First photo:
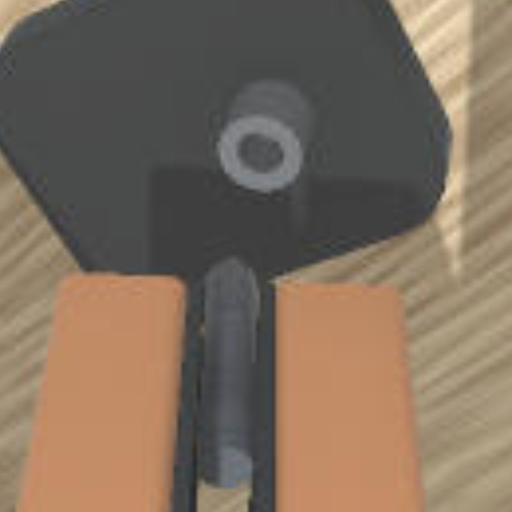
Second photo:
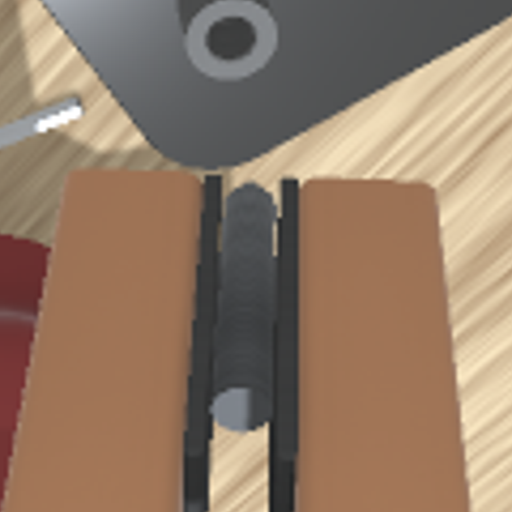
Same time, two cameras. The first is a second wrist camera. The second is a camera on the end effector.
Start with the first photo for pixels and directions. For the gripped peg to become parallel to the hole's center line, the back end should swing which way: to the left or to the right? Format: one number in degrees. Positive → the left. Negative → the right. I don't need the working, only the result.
9

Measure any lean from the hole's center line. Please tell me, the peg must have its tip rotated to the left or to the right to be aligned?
To the right.

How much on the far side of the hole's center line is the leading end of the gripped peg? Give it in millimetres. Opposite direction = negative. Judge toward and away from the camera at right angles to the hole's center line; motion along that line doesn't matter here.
-2.6

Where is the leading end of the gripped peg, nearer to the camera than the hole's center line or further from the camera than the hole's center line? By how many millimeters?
nearer, 2.6 mm

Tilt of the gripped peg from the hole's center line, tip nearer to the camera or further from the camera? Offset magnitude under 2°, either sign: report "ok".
further

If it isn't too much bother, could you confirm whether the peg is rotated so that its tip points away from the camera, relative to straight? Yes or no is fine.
Yes

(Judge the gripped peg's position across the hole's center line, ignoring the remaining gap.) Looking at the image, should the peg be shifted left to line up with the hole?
Yes

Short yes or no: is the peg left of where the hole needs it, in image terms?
No
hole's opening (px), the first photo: (260, 154)
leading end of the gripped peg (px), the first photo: (232, 264)
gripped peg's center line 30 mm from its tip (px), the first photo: (225, 434)
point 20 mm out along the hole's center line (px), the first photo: (230, 239)
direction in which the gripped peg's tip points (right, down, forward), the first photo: [0.02, -0.65, 0.76]
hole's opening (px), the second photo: (231, 39)
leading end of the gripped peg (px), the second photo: (250, 188)
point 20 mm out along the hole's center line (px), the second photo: (256, 129)
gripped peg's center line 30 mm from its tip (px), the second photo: (243, 373)
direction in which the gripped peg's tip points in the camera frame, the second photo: [0.02, -0.65, 0.76]
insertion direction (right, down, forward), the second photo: [-0.15, -0.63, 0.76]
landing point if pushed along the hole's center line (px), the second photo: (216, 56)
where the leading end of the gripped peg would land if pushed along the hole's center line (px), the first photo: (274, 141)
